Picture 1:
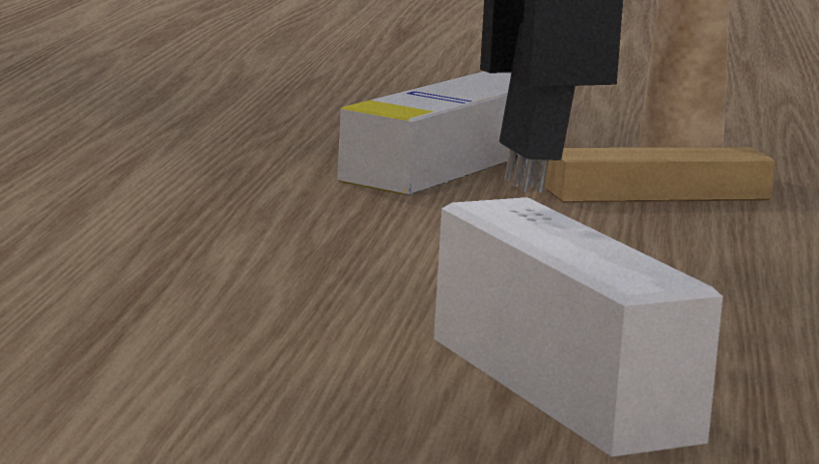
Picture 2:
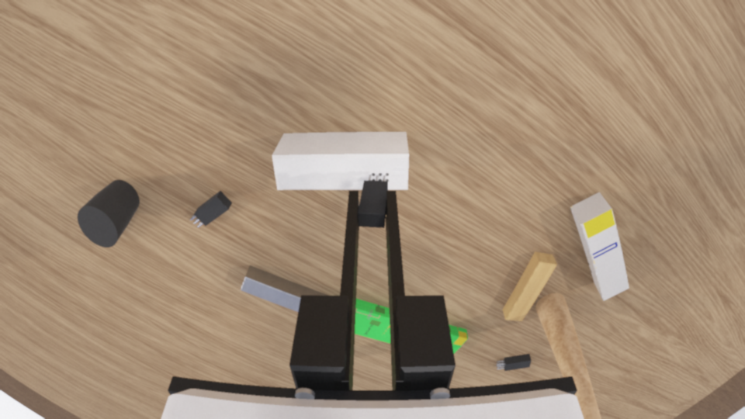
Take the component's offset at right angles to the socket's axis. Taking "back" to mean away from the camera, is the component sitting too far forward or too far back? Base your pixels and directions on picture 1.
too far forward
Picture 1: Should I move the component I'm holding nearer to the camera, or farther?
I should move it farther.
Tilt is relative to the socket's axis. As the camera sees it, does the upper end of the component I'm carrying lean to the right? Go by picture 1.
Yes
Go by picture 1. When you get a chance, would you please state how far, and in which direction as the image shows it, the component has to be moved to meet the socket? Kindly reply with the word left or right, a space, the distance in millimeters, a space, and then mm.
right 1.9 mm
